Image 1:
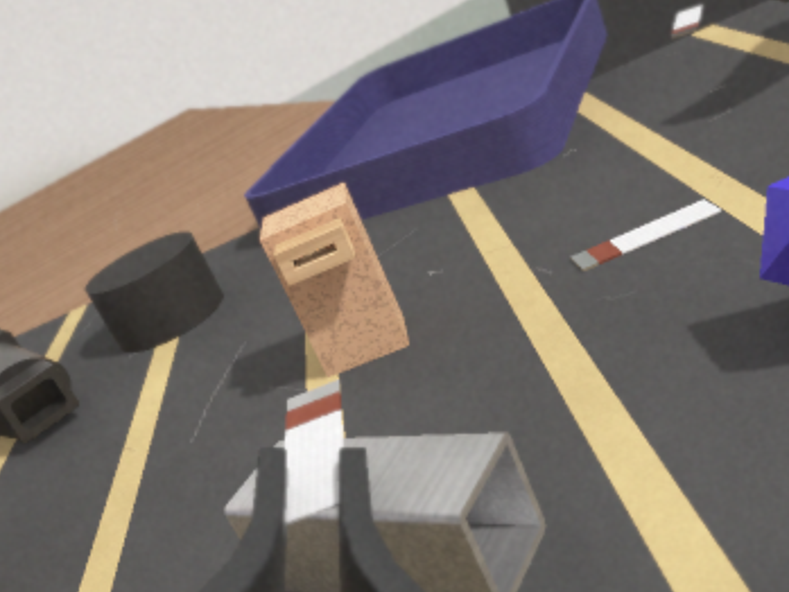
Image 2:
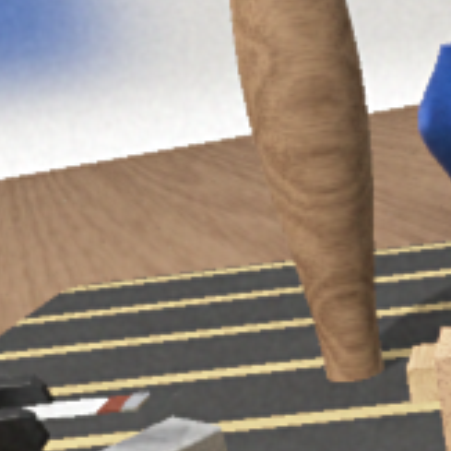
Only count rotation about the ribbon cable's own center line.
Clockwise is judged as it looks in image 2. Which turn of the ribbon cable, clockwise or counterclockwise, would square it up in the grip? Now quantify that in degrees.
Counterclockwise, 24°
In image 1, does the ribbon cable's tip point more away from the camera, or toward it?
Away
